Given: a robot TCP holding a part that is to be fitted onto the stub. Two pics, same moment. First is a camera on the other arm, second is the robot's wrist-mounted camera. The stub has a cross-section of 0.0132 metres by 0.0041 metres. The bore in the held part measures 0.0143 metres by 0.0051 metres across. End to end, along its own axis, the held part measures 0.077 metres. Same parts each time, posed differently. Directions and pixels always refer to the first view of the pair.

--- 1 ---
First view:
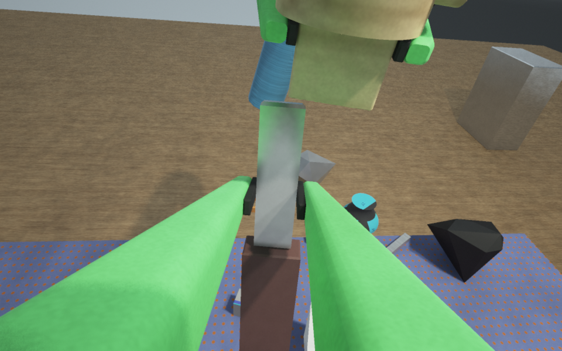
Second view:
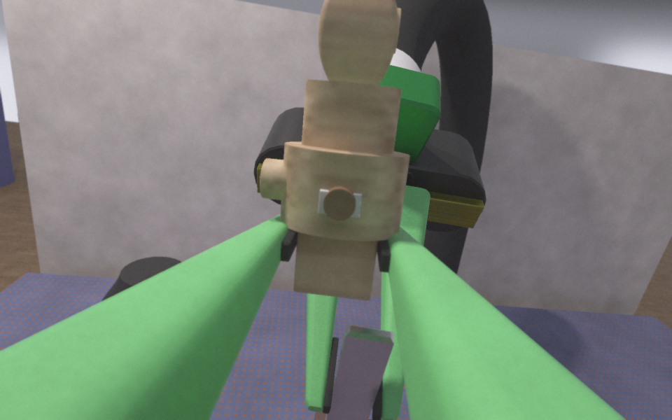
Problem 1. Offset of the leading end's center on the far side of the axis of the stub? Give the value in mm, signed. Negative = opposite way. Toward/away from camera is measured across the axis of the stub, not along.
-8
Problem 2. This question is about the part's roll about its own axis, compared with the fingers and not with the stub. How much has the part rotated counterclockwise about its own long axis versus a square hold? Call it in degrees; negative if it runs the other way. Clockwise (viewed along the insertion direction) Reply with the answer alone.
-1
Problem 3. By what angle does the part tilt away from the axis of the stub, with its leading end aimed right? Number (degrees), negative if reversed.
-5
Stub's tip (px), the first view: (283, 102)
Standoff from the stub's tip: 5 mm

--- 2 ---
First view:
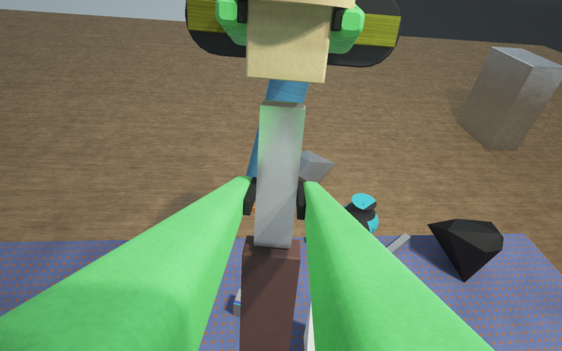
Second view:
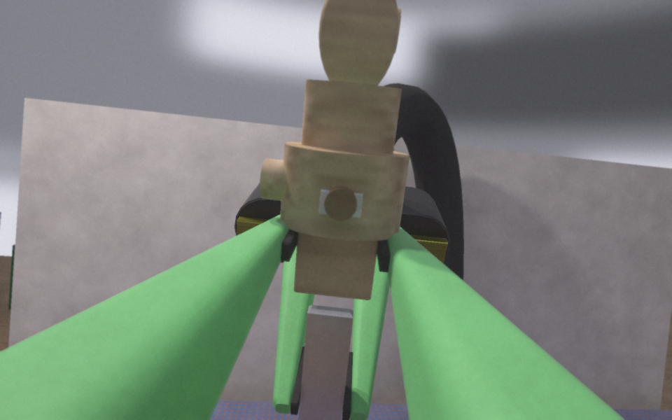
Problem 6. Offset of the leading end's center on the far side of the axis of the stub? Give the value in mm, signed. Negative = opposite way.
0
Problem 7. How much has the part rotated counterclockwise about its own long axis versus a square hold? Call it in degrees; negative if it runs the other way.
0
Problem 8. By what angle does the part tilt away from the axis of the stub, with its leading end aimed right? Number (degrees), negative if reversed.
0
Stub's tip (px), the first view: (283, 102)
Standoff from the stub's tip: 7 mm

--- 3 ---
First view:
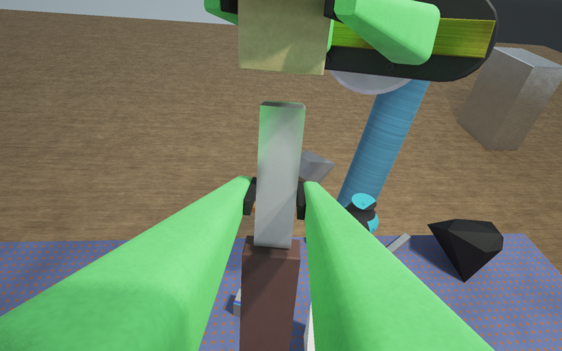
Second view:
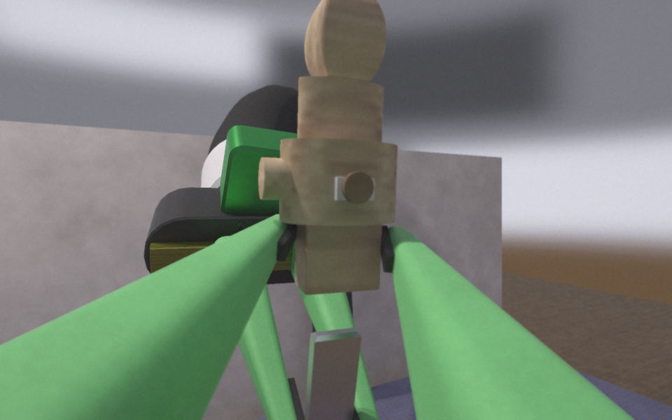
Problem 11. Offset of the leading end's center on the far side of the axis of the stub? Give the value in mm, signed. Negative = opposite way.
-5
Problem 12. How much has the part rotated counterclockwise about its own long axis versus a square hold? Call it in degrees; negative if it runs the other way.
21
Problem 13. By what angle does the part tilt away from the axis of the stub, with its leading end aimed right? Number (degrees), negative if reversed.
0
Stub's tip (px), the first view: (283, 102)
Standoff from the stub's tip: 11 mm
